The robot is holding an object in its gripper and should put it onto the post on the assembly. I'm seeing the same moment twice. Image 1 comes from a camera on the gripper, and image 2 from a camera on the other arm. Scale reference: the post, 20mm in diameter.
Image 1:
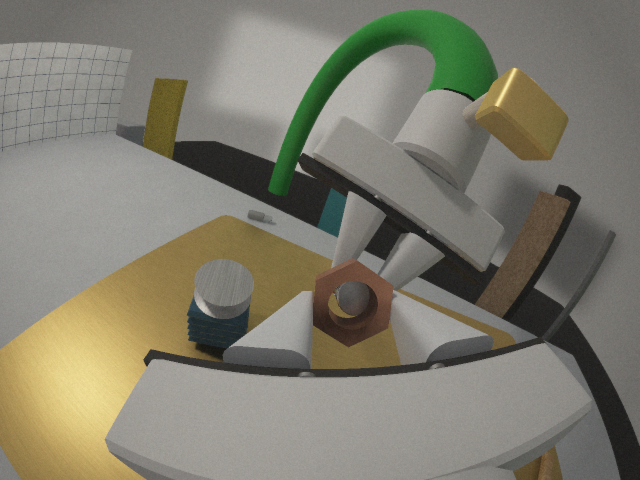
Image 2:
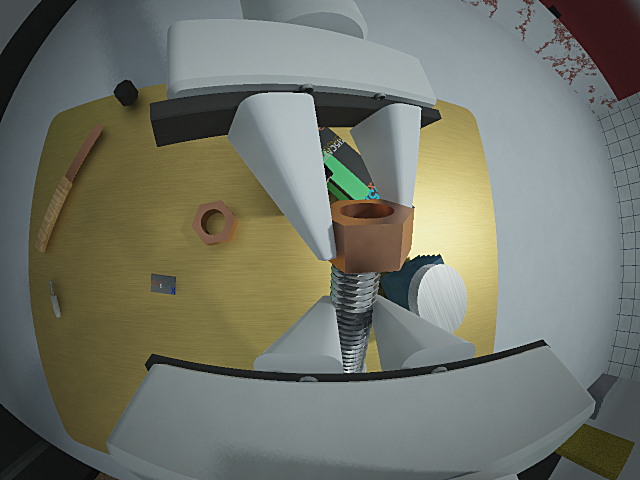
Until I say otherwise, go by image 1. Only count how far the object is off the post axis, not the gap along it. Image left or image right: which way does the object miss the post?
Image left

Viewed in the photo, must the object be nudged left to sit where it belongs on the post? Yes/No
No

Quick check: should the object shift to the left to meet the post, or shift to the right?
It should shift to the right.

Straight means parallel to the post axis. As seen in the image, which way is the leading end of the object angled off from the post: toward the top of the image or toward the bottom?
top

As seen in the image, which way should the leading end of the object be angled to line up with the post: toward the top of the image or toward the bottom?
bottom

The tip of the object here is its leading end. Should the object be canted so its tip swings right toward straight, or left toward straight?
Right

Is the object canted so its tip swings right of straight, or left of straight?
Left
